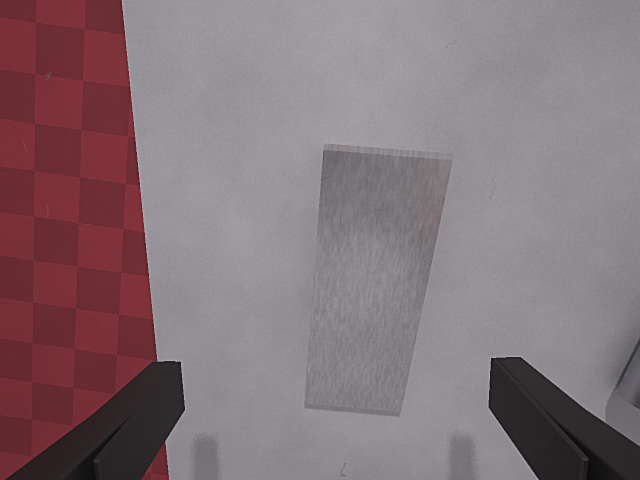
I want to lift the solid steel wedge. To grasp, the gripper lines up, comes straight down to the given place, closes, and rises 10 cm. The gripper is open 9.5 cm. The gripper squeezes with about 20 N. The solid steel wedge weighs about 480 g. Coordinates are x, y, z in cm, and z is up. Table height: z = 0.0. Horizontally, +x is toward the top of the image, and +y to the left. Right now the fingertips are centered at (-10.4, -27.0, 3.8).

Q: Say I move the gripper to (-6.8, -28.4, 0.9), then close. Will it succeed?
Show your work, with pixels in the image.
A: Open fingertips: (242, 254) and (499, 249)
Their height above the table: 0.9 cm
Way in: clear.
The fingers overlap it by 1.1 cm from their tips.
Width at the pads: 4.1 cm
Once gripped, the pads press on it about 5° from head-on.
Weight: about 480 g
Center of mass: (370, 257), 0.2 cm horizontally from the middle of where it's gripped
The pads can hold that.
Answer: Yes

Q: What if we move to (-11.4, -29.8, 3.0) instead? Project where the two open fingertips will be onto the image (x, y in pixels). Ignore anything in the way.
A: (275, 400) and (560, 398)

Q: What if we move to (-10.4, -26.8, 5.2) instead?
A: (154, 413) and (501, 410)

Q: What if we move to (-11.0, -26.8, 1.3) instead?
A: (202, 362) and (452, 359)
